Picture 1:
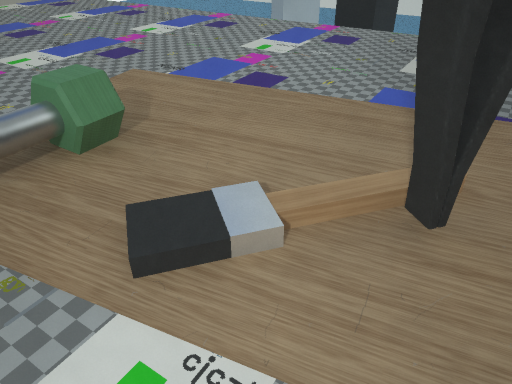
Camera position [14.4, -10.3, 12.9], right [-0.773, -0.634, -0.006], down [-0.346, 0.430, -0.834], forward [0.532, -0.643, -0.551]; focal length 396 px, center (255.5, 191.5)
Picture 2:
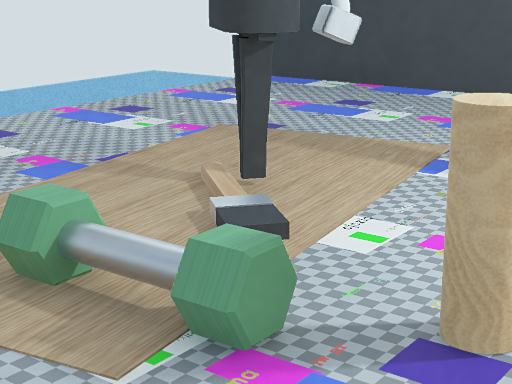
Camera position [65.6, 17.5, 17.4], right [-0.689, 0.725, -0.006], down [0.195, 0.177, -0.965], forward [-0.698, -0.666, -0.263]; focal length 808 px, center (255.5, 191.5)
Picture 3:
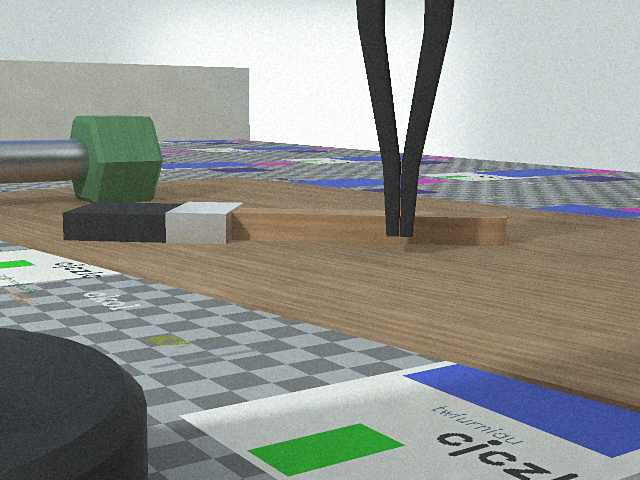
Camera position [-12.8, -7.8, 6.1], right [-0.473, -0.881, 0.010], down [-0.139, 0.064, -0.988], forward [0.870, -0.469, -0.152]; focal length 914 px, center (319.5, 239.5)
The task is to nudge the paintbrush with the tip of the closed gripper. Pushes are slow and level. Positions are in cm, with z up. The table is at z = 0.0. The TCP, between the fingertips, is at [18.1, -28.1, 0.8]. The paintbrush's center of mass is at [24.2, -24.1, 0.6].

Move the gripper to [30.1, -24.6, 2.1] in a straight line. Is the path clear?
No.
